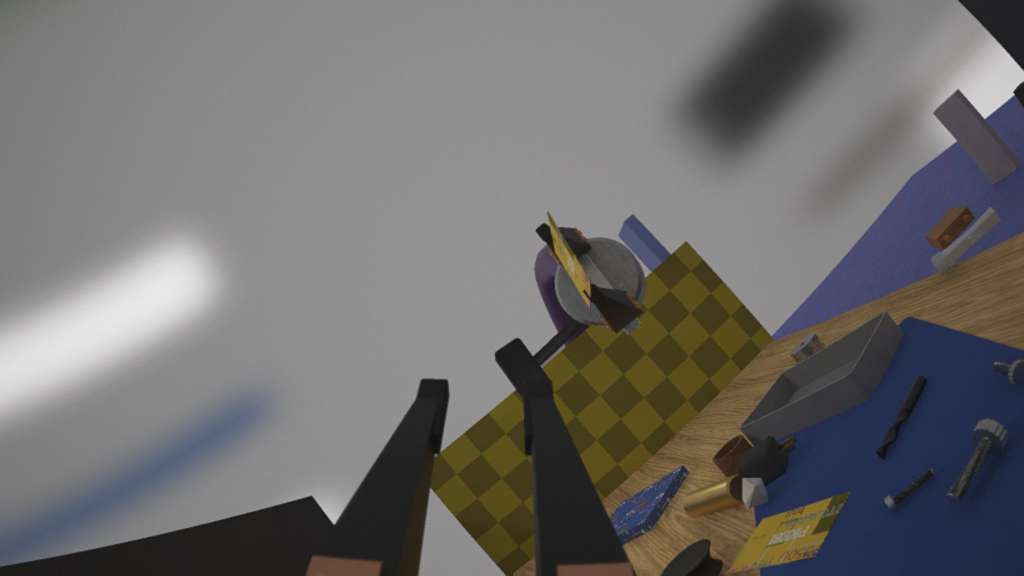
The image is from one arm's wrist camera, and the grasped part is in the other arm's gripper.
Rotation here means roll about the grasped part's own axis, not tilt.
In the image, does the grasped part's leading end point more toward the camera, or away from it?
toward
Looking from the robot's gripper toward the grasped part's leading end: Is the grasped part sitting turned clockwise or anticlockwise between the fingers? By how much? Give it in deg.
anticlockwise, 7°
